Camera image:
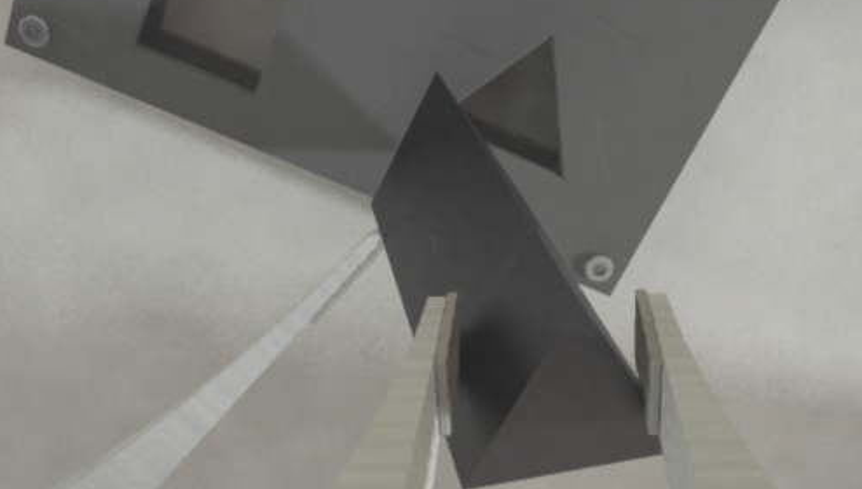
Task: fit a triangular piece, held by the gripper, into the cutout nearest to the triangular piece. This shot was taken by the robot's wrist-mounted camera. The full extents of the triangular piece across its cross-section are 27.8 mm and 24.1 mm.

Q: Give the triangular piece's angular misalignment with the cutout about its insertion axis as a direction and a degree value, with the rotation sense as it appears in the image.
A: anticlockwise 26.2 deg
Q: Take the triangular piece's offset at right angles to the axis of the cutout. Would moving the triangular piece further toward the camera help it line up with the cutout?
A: Yes
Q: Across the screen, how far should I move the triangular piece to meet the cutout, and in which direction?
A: 13.0 mm to the right
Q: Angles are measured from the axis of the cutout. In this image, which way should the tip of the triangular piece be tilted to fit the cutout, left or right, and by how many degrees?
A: Right, 15.4 degrees
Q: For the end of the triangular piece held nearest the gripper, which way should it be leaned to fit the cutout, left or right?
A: left
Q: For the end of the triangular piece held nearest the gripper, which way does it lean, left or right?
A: right
